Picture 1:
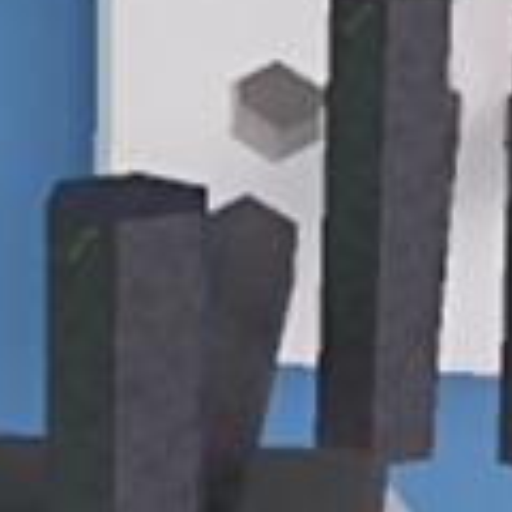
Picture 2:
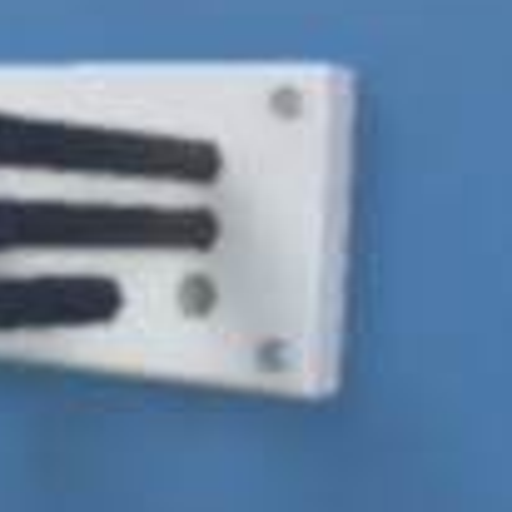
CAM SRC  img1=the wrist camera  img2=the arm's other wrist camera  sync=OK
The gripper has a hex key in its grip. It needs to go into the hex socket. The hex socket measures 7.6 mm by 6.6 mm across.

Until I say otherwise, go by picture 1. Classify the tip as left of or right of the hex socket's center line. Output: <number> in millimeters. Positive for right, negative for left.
+0.7

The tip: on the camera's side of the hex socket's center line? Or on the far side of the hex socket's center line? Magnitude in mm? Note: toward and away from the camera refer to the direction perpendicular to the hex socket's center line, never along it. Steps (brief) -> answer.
Picture 1: tip at [246, 246], hex socket at [275, 111]
Picture 2: tip at [104, 299], hex socket at [195, 296]
Let g be the gap along the axis, d the offset away from picture 1's camera, and s the offset to the right in picture 1
s ≈ 0.7 mm
In picture 1 it looks 8.4 mm out along the axis: 0.27 g + 0.96 d - 0.01 s = 8.4
In picture 2 it looks 11.7 mm out along the axis: 0.49 g - 0.81 d - 0.32 s = 11.7
Solving: g = 26.5 mm, d = 1.3 mm
So: 1.3 mm to the far side
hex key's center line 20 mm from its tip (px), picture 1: [216, 355]
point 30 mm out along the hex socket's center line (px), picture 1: [235, 241]
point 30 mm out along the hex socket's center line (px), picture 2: [79, 302]
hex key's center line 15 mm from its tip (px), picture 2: [36, 302]
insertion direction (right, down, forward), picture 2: [0.65, 0.00, 0.76]
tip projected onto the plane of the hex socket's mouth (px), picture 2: [204, 294]
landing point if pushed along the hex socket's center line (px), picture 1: [280, 131]

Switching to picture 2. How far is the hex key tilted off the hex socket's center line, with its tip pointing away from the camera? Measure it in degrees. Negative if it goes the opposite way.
0
